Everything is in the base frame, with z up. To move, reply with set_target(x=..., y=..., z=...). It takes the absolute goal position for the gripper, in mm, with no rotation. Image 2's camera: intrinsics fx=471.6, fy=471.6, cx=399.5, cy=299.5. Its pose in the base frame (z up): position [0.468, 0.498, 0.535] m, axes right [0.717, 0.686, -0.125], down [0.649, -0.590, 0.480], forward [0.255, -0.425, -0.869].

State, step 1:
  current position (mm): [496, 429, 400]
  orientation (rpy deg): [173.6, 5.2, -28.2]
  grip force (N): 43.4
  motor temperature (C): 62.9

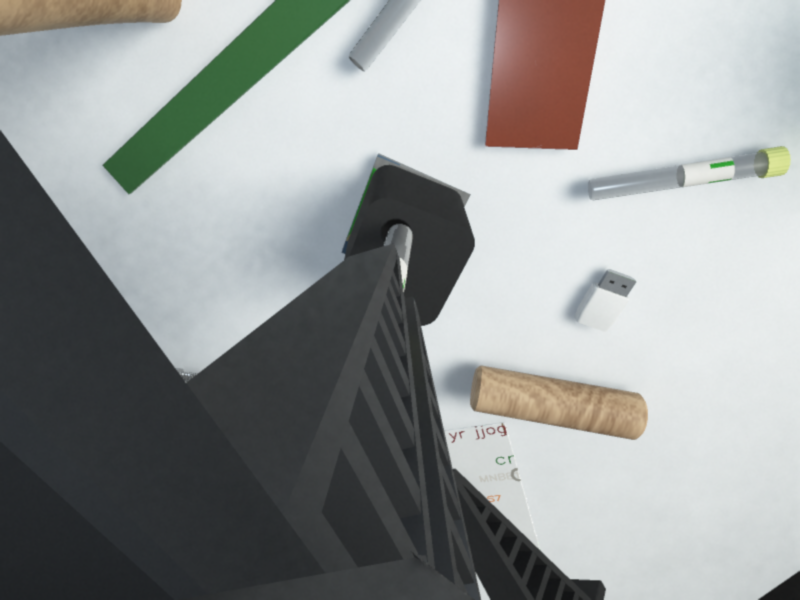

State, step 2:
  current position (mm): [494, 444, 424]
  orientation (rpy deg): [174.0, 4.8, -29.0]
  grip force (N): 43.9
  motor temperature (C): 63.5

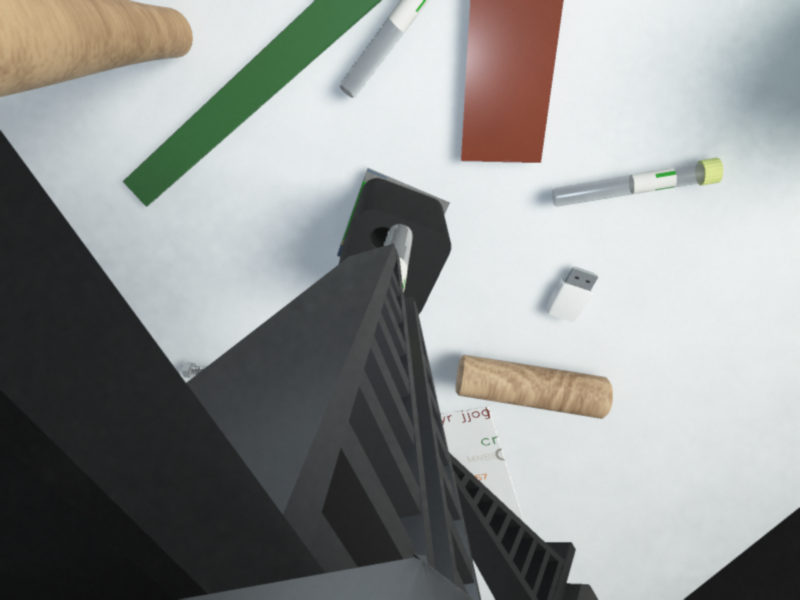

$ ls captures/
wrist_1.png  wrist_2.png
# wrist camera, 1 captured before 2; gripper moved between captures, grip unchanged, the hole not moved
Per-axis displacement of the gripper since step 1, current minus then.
[-2, 15, 24]

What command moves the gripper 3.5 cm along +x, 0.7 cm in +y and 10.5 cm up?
set_target(x=529, y=451, z=529)
